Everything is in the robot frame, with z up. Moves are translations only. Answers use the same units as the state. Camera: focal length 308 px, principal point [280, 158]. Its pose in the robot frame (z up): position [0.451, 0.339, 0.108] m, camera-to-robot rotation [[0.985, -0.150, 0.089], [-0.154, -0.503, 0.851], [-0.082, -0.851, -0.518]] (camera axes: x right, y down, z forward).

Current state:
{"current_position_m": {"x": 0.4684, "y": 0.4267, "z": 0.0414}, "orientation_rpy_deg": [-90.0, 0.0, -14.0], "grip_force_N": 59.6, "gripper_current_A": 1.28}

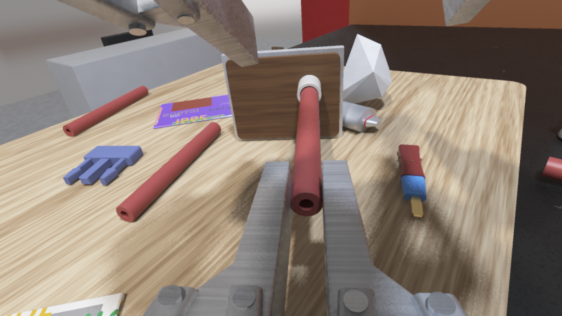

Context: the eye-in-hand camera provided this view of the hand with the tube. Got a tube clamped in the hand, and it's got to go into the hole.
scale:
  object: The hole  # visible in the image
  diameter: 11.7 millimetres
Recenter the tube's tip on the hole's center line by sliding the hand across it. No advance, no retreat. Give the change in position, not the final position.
{"x": -0.0002, "y": 0.0000, "z": 0.0002}
